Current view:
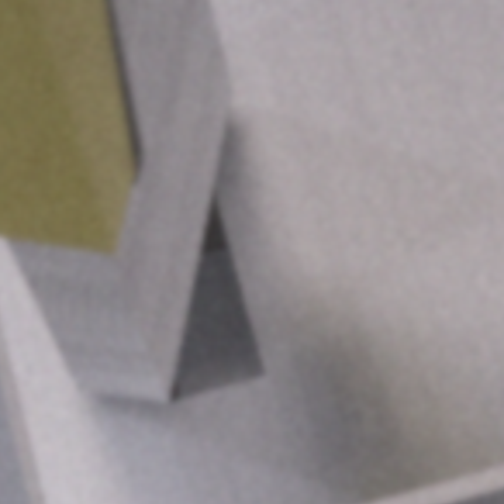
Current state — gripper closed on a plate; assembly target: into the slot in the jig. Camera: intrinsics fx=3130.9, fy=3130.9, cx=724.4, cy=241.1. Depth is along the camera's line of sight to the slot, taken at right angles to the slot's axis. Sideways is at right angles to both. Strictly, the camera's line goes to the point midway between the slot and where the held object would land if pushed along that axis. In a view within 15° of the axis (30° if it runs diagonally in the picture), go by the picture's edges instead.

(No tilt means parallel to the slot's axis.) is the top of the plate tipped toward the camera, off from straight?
yes

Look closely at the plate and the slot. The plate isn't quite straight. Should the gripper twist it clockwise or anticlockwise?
anticlockwise

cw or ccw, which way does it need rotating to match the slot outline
ccw

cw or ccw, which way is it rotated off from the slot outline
cw

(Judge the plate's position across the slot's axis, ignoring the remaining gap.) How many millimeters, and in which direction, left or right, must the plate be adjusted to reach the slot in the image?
1.2 mm, right

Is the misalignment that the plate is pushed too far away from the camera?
No
